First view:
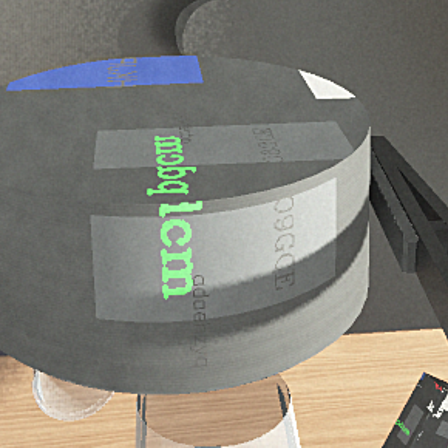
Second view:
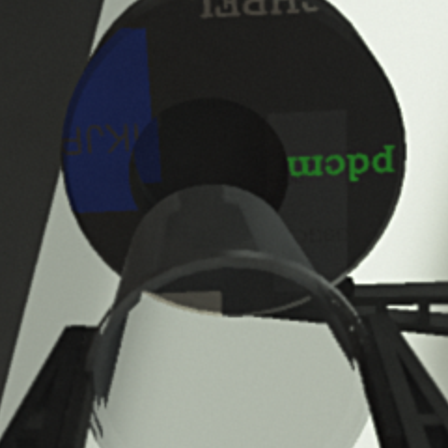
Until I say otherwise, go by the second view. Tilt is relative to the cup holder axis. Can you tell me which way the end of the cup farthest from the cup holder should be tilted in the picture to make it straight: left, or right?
Left
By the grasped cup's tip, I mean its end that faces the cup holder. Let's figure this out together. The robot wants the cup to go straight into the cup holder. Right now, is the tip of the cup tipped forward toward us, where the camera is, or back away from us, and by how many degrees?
Forward toward us, 2 degrees.
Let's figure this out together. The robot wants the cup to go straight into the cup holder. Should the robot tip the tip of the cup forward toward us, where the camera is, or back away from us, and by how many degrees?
Back away from us, 2 degrees.
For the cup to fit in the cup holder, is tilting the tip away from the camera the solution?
Yes
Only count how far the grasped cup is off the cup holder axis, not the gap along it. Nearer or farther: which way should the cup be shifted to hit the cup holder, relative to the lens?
Nearer
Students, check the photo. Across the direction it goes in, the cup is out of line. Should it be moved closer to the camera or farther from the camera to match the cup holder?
Closer
